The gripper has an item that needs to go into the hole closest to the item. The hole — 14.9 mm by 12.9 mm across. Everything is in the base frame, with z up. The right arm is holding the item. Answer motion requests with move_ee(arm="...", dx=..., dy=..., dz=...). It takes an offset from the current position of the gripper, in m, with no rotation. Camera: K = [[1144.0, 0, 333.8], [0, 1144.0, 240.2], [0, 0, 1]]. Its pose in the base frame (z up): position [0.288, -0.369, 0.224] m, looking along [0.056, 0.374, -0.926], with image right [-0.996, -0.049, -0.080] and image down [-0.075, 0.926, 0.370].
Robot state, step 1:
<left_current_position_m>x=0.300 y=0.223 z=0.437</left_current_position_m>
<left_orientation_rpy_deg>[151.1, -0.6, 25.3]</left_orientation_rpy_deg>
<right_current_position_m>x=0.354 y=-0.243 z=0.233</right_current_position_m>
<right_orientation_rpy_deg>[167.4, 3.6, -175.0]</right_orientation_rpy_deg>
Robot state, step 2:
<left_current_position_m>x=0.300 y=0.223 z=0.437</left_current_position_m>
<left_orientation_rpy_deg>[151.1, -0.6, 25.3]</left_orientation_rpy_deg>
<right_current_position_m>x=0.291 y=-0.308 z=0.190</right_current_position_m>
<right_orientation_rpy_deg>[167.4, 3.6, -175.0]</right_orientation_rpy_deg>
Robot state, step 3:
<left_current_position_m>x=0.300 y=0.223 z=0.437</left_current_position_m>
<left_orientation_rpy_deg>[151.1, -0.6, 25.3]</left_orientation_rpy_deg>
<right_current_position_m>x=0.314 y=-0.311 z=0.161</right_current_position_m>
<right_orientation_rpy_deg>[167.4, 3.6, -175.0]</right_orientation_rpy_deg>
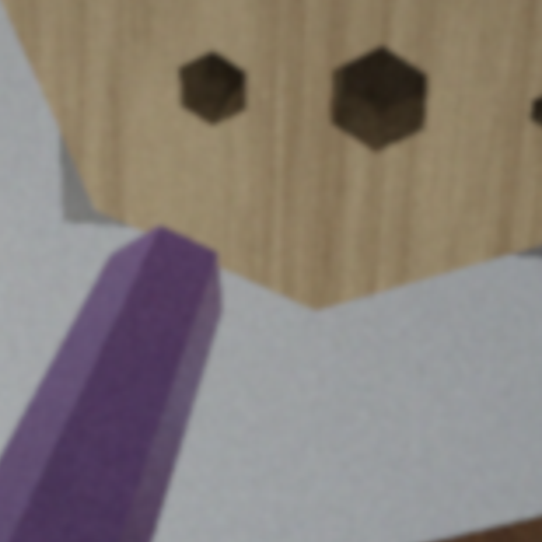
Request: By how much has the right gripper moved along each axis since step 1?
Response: x=-0.040 y=-0.068 z=-0.072
